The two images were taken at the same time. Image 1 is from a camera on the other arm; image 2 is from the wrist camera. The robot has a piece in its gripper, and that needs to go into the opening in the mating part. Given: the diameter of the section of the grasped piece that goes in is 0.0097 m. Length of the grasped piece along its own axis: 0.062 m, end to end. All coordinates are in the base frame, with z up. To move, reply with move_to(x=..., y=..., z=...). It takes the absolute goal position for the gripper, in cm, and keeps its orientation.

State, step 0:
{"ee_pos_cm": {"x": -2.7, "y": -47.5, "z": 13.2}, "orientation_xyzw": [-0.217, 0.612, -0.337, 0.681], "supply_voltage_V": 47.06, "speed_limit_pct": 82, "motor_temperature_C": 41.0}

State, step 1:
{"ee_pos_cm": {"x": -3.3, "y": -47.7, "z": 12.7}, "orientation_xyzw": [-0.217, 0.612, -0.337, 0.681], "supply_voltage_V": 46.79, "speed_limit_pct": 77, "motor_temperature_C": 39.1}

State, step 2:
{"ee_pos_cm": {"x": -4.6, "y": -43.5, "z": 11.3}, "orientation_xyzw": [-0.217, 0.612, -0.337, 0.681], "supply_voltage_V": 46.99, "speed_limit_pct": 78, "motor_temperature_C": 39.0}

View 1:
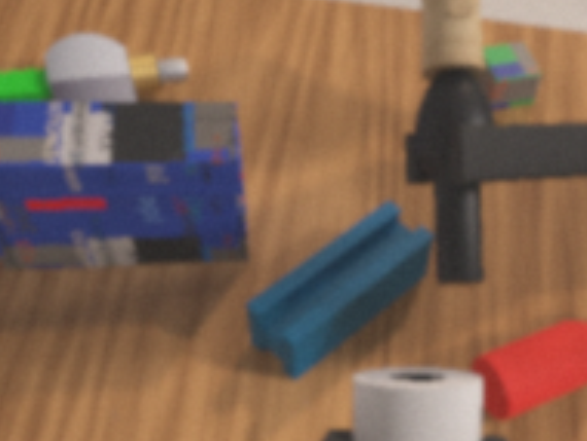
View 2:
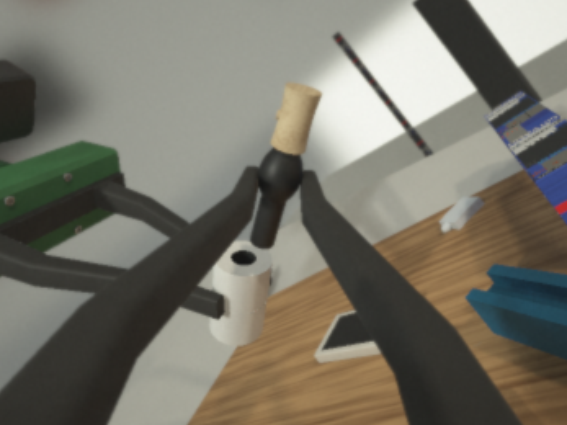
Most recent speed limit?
78%
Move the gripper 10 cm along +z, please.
move_to(x=-4.6, y=-43.5, z=21.3)
